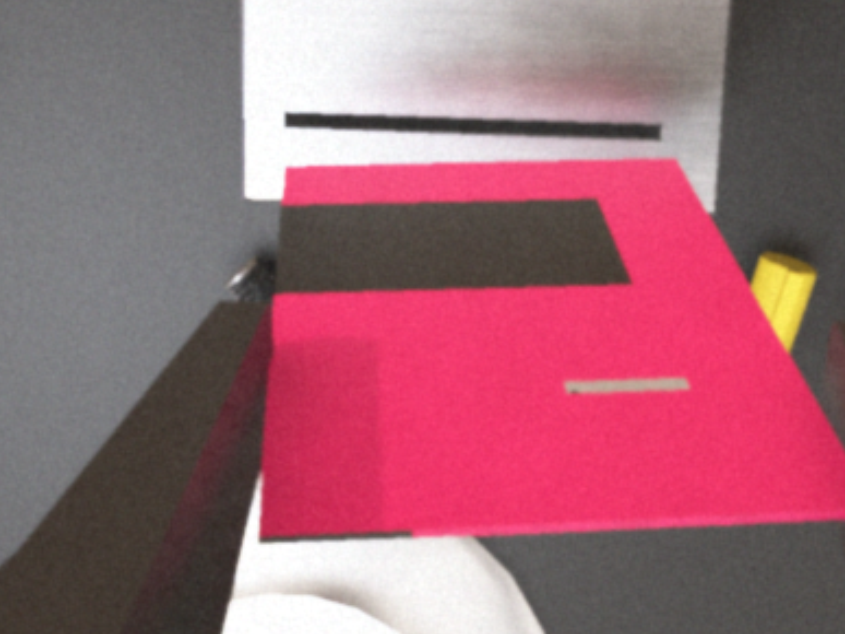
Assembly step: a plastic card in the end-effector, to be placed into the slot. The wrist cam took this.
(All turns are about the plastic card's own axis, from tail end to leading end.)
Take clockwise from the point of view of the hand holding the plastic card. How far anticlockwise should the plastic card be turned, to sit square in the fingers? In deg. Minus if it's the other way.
-0.2
